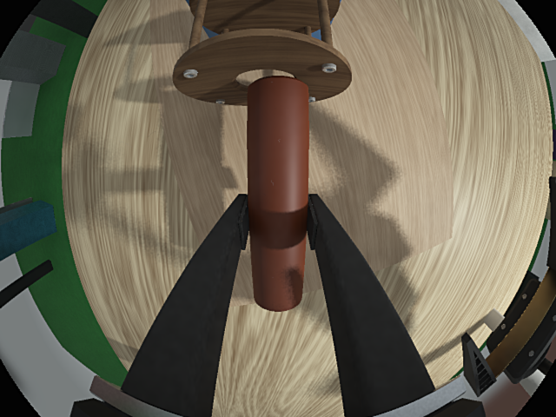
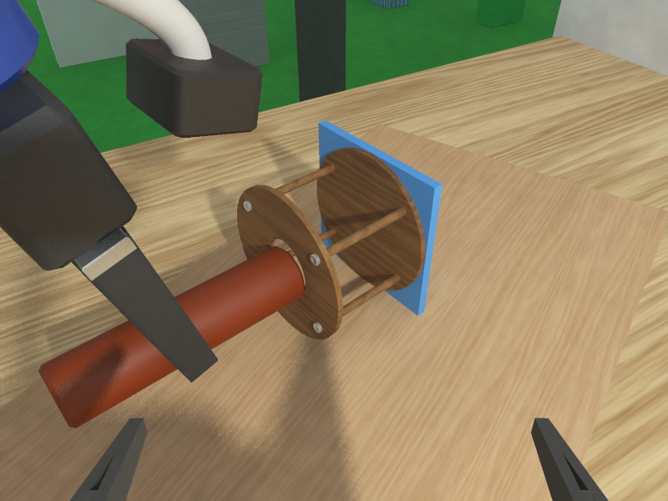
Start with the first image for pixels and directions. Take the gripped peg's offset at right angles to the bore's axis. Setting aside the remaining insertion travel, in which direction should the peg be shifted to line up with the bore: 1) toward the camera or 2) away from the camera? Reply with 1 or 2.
2
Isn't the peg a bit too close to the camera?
Yes
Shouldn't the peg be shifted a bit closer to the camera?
No
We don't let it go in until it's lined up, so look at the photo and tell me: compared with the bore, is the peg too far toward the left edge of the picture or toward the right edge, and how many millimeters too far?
Toward the right edge, 6.6 mm
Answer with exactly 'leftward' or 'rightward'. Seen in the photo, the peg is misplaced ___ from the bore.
rightward
